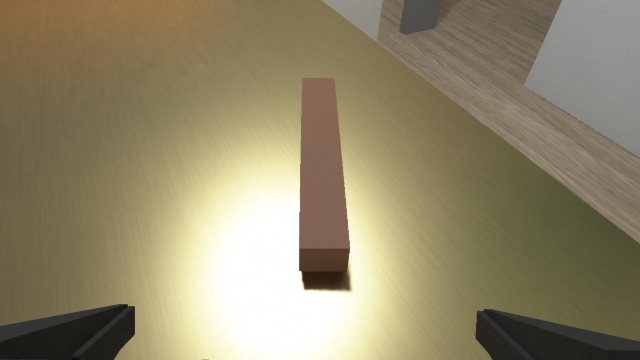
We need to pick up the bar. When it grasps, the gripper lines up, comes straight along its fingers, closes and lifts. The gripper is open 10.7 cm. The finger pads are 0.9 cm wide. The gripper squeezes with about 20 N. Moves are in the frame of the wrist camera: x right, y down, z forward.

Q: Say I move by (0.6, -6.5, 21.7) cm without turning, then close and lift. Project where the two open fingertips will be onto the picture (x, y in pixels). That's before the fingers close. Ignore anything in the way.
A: (260, 155) and (383, 158)

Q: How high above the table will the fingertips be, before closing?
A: 2.5 cm

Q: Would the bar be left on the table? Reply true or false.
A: false
